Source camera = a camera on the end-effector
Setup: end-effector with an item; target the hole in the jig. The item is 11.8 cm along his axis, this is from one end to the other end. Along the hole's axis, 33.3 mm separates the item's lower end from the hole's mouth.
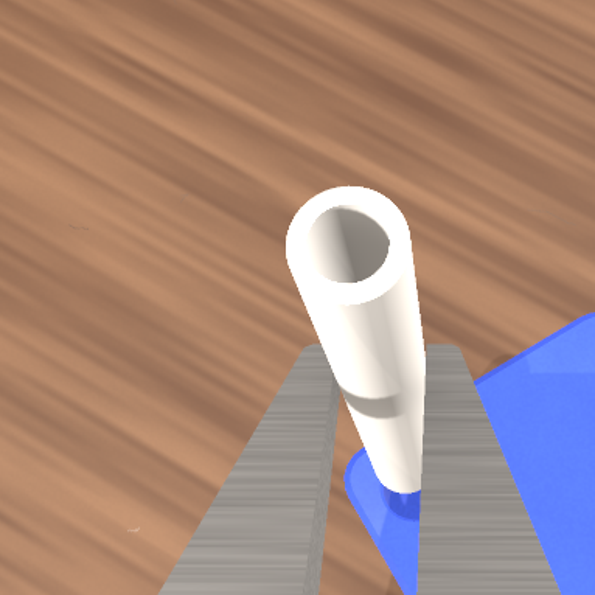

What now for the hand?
It's lined up and straight, so push it straight in.
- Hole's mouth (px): (413, 487)
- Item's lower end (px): (405, 460)
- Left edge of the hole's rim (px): (382, 487)
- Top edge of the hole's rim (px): (413, 456)
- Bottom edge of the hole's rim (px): (413, 518)
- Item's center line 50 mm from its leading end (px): (389, 401)
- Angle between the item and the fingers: 52°
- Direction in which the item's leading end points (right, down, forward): [0.02, 0.33, 0.94]
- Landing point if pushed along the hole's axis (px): (412, 488)
